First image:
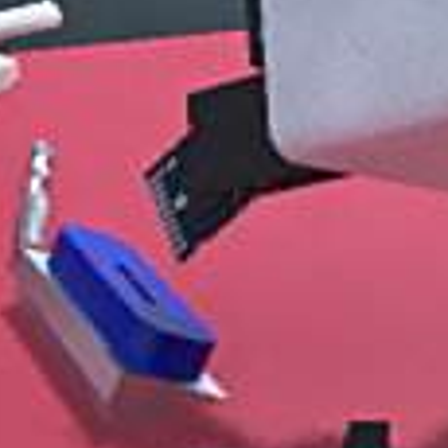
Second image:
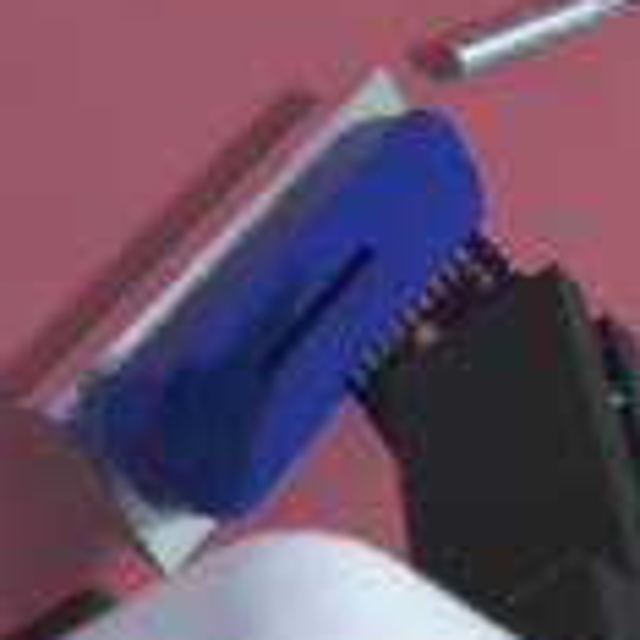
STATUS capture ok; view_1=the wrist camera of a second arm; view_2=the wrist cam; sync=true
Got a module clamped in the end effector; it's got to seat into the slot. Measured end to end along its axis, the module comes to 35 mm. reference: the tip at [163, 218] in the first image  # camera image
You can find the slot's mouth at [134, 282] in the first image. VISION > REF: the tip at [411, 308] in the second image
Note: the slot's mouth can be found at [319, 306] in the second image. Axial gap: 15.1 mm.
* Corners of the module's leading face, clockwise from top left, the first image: [143, 174], [149, 174], [183, 262], [177, 262]
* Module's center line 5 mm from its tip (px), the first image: [177, 205]
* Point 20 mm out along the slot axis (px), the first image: [170, 194]
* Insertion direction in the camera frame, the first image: [-0.41, 0.86, 0.30]
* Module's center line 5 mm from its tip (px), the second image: [428, 327]
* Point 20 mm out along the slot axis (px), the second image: [452, 299]
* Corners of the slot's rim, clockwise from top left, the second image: [367, 239], [376, 254], [269, 378], [259, 362]
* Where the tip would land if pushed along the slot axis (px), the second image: [313, 312]
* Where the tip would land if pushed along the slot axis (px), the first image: [135, 285]

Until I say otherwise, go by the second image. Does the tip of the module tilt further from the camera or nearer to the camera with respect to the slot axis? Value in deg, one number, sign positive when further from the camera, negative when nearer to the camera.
25

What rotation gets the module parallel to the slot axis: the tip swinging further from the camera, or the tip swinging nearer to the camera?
Nearer

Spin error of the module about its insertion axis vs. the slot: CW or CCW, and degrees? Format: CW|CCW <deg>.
CCW 20

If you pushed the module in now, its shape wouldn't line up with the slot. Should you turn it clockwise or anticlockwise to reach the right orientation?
Turn it clockwise.

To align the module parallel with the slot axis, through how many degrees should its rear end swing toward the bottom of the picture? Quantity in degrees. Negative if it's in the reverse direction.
-24

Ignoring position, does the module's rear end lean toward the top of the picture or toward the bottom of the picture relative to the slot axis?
Down

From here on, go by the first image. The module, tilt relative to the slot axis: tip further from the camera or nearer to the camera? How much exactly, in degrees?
Further, 29°

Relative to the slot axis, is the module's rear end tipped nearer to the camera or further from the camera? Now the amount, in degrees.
Nearer, 29°
